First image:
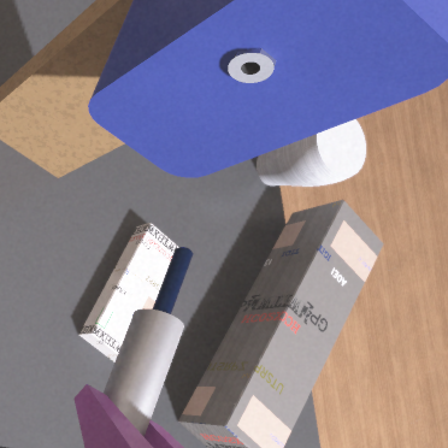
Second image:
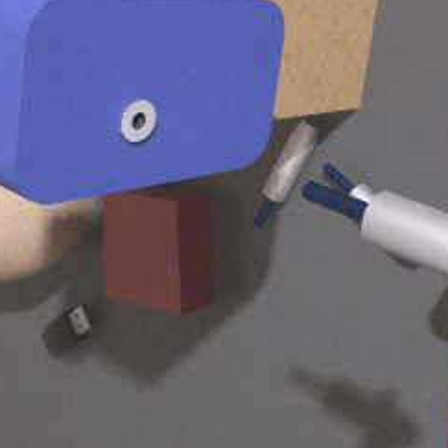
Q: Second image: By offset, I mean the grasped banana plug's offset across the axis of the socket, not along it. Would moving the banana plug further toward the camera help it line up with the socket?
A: No
